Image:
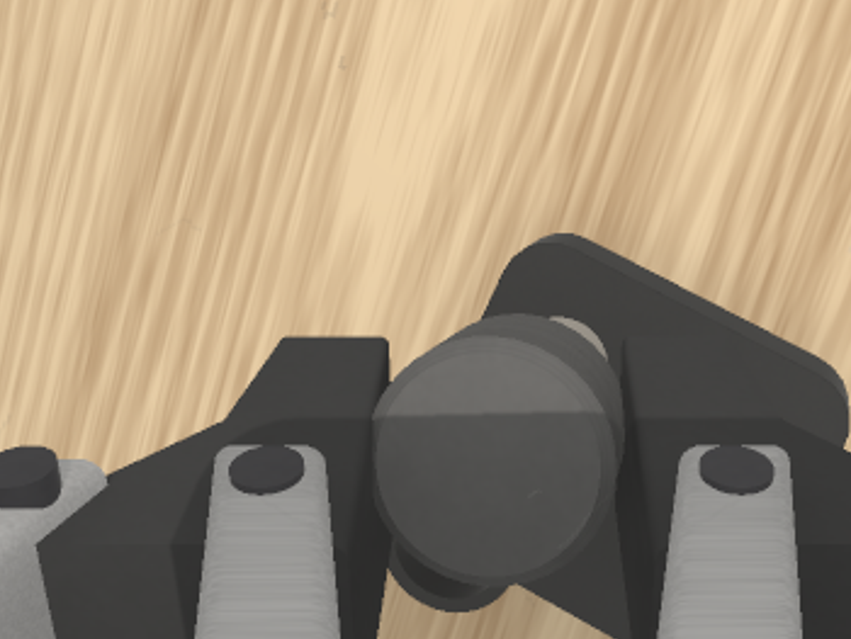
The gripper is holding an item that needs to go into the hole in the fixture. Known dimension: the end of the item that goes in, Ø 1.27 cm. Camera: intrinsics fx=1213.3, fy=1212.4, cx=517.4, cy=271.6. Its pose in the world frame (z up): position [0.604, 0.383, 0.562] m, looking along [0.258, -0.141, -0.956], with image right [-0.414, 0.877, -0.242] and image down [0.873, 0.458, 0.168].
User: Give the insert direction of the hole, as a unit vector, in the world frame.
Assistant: [0.00, 0.00, -1.00]
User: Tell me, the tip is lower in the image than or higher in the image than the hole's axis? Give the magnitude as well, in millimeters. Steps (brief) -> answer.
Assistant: Tip at [558, 366], hole at [448, 544]
Gap along the axis ≈ 1.8 mm
Pushed straight in, it lands at [561, 362]
Its miss has a component of 191.1 px toward the top of the picture
Scale that way ≈ 8.72 px/mm
Offset = 191.1 / 8.72 = 21.9 mm
=> 21.9 mm higher
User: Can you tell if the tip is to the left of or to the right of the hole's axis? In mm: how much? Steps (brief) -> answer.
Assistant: Tip at [558, 366], hole at [448, 544]
Gap along the axis ≈ 1.8 mm
Pushed straight in, it lands at [561, 362]
Its miss has a component of 113.6 px right
Scale that way ≈ 8.84 px/mm
Offset = 113.6 / 8.84 = 12.9 mm
=> 12.9 mm right
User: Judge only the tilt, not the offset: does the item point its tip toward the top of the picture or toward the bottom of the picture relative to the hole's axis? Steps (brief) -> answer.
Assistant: Tip at [558, 366]
30 mm back along its center line: [517, 422]
If it were straight, that would be at [481, 455]
The difference has a component of 34.4 px toward the top of the picture
At about 11.78 px/mm, that's 34.4 / 11.78 = 2.9 mm
Its rear end leans asin(2.9 / 30) = 6° that way, so its tip points toward the bottom of the picture
=> down
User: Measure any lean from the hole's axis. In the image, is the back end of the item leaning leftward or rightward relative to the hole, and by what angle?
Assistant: Rightward, 6°
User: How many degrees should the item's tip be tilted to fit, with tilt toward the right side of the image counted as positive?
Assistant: 6°
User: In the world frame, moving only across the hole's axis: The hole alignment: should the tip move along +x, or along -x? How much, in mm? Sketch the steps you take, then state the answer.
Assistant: Move right ≈ -12.9 mm, along [-0.43, 0.90, 0.00]
Move toward the bottom of the picture ≈ 21.9 mm, along [0.90, 0.43, 0.00]
x: -12.9 × -0.43 + 21.9 × 0.9 = 25.3 mm
=> 25.3 mm +x
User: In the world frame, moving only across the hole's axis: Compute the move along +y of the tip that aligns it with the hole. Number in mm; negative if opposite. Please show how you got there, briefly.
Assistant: Move right ≈ -12.9 mm, along [-0.43, 0.90, 0.00]
Move toward the bottom of the picture ≈ 21.9 mm, along [0.90, 0.43, 0.00]
y: -12.9 × 0.9 + 21.9 × 0.43 = -2.2 mm
=> -2.2
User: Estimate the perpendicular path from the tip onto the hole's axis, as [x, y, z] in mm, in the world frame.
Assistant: [25.3, -2.3, 0.0]
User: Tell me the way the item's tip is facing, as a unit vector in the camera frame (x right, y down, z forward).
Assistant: [0.14, -0.07, 0.99]
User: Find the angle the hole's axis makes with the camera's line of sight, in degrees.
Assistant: 28
